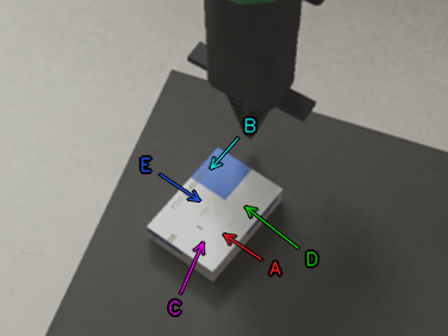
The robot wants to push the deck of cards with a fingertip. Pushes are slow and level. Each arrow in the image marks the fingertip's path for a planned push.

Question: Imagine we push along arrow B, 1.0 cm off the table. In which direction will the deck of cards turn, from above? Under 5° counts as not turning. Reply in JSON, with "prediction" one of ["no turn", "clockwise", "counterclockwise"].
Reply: {"prediction": "counterclockwise"}
